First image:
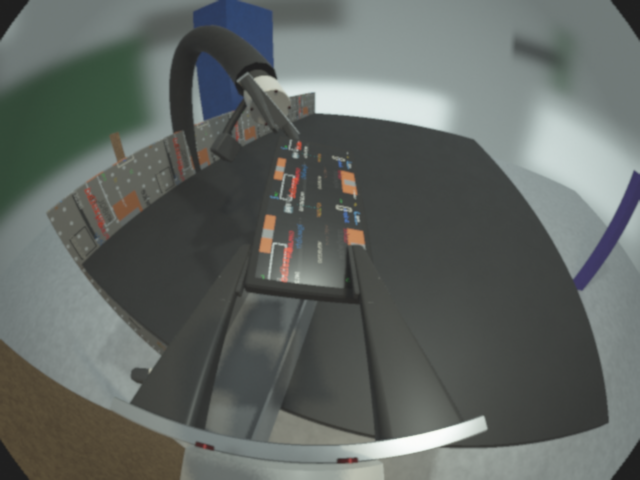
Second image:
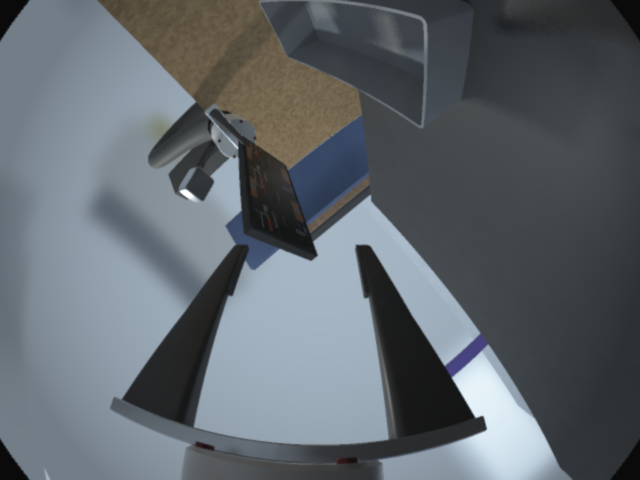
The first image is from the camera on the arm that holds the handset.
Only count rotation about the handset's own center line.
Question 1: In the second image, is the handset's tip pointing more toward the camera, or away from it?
toward
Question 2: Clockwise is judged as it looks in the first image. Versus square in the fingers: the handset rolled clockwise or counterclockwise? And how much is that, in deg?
15° clockwise
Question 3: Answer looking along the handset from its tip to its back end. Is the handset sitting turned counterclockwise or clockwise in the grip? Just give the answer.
counterclockwise
